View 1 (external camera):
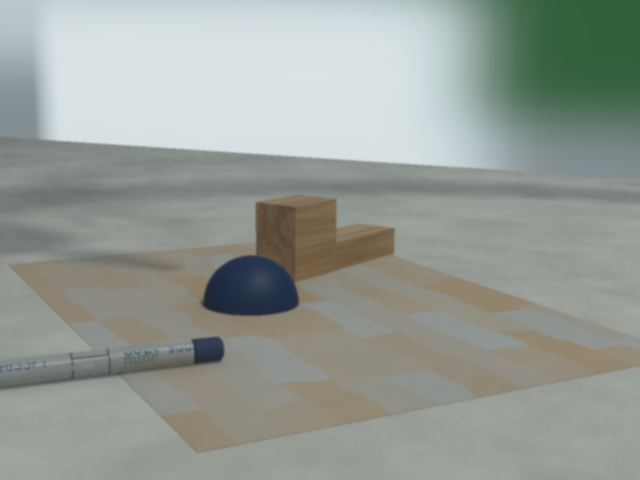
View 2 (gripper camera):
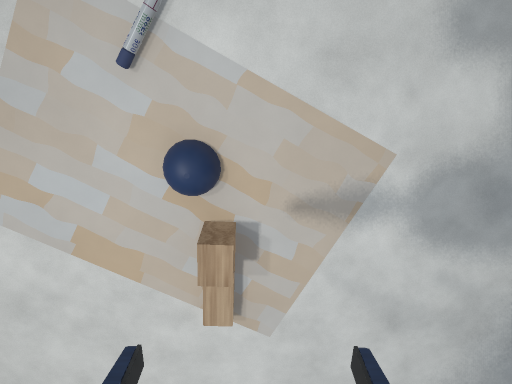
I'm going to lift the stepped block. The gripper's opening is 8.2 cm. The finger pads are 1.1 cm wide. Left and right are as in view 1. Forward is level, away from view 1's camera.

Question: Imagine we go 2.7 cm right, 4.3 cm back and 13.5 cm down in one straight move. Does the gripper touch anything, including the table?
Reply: No
